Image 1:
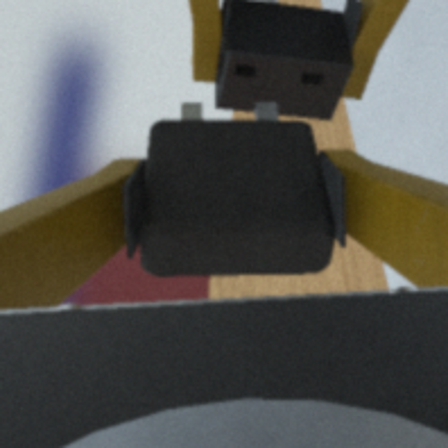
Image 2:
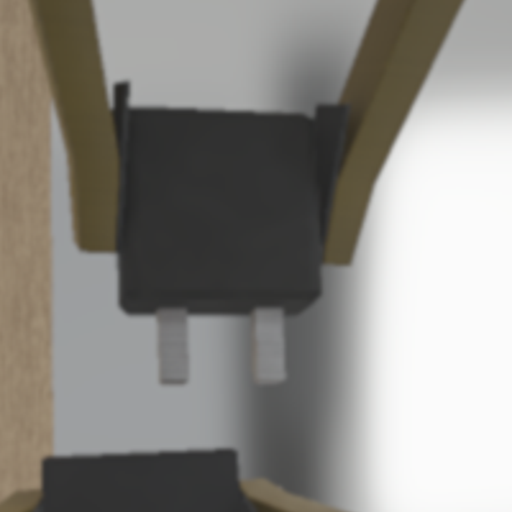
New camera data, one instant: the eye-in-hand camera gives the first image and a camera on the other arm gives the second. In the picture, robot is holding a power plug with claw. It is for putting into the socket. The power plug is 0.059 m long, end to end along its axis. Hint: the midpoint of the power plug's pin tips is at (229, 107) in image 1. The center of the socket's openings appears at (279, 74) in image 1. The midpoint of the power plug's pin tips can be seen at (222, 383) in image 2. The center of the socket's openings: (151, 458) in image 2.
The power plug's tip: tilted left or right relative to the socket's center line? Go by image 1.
left
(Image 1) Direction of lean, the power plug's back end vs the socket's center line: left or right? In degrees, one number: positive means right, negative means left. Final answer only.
+2
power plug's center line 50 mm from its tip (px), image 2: (213, 164)
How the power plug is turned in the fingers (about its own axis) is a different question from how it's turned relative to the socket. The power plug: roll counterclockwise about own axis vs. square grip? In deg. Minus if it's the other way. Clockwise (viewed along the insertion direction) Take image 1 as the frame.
-4
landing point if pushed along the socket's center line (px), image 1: (228, 68)
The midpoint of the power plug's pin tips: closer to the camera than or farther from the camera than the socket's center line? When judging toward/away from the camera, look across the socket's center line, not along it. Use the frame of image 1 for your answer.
closer
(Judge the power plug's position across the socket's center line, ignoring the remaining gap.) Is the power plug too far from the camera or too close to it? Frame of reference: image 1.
Too close to the camera, by 4.0 mm.
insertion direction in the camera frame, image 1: [-0.04, -0.75, 0.65]
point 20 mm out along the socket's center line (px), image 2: (147, 373)
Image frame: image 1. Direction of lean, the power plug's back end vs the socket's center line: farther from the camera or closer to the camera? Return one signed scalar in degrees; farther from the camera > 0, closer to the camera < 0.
-11
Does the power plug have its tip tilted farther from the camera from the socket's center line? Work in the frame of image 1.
yes
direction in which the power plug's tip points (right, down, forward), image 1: [-0.07, -0.62, 0.78]
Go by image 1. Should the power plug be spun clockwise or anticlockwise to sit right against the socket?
clockwise
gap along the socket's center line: 16.8 mm
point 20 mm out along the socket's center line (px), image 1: (283, 120)
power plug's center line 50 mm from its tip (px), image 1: (236, 227)
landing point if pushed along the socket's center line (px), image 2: (227, 455)
